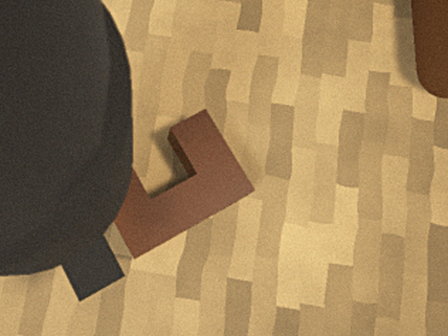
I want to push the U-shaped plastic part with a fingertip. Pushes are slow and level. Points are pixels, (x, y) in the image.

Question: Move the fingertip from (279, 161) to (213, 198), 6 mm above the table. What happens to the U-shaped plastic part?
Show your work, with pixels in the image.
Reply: In the image, it goes mostly left.
The center of mass is at (172, 189).
The push's line passes below the center of mass.
Pushing left, below the center of mass, turns it clockwise.
Answer: It slides, and turns clockwise by about 10° (seen from above).
